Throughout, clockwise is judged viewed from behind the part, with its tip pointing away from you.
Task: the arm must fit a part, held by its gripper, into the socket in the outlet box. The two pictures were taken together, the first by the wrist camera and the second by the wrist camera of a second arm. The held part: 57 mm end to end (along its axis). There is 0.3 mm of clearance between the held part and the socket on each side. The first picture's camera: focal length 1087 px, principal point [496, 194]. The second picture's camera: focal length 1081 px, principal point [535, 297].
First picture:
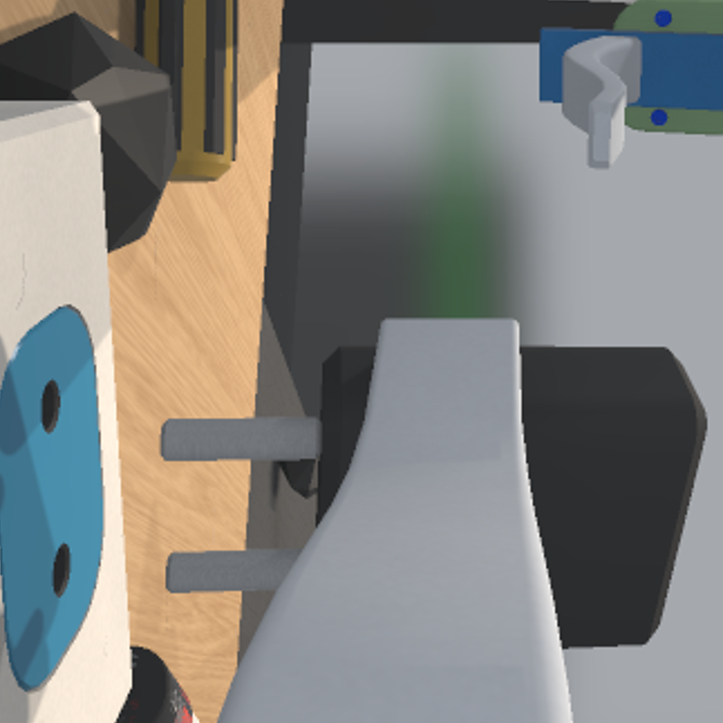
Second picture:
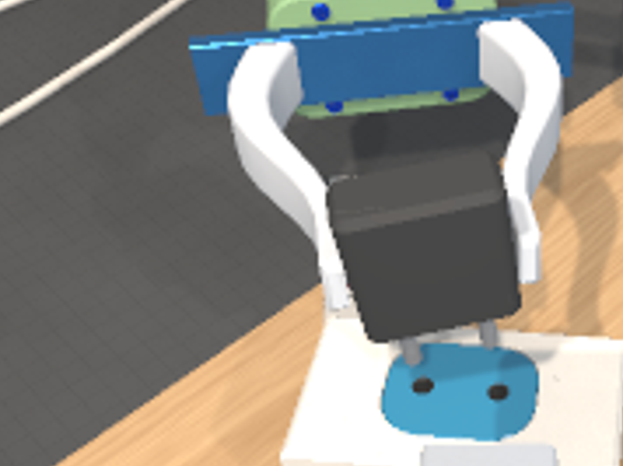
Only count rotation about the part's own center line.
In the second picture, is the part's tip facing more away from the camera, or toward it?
away
